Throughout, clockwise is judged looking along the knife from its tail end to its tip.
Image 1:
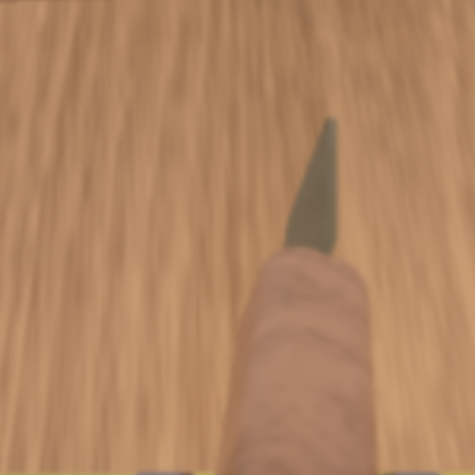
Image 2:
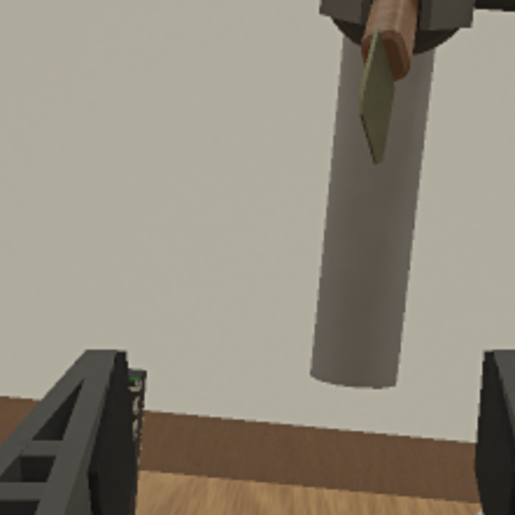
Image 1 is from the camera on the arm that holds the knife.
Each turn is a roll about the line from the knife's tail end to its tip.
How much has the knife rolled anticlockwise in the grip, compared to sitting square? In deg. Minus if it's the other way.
-21
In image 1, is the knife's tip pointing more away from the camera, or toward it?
away
